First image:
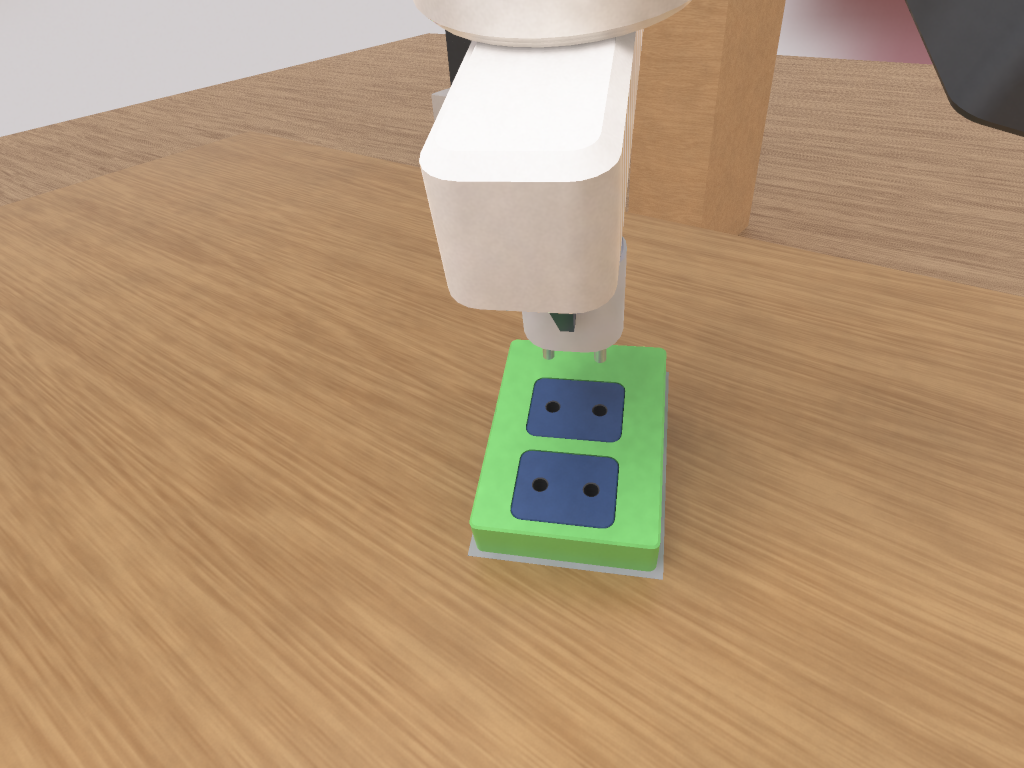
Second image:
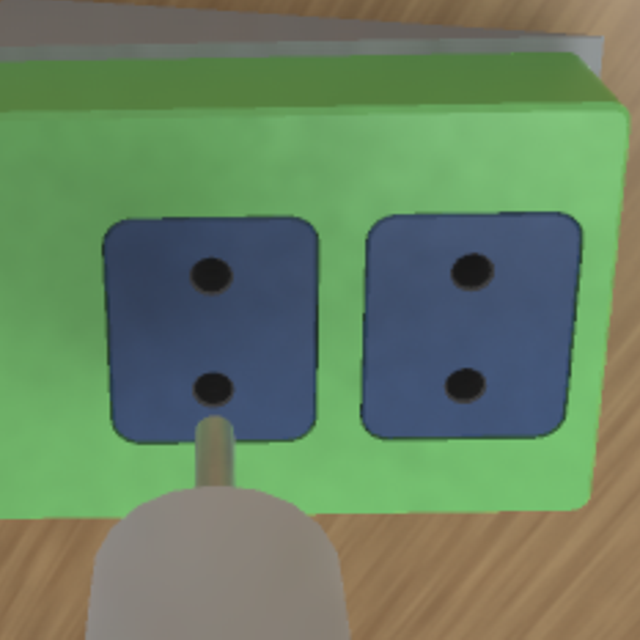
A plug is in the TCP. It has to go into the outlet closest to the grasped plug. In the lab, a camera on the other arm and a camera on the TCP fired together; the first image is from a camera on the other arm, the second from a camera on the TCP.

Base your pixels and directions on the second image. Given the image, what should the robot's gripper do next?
It's lined up and straight, so guide it straight in.

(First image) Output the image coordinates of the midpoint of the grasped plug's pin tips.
[574, 357]

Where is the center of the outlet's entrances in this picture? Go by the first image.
[576, 408]

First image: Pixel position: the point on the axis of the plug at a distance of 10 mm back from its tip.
[573, 339]

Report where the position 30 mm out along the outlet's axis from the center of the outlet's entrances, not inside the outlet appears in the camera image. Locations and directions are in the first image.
[574, 359]

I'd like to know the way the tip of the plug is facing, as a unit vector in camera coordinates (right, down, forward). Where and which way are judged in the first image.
[0.11, 0.64, 0.76]

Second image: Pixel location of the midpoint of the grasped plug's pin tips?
[215, 496]

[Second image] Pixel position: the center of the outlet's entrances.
[212, 334]

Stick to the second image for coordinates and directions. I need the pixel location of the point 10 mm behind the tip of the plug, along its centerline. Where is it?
[216, 566]

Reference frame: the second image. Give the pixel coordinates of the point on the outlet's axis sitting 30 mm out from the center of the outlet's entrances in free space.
[215, 491]

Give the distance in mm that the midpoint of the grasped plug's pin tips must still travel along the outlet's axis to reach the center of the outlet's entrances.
30.8 mm

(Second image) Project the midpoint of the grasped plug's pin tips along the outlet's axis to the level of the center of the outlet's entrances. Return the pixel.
[212, 334]

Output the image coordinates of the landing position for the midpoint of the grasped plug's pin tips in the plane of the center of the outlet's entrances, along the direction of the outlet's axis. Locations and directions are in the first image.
[576, 408]
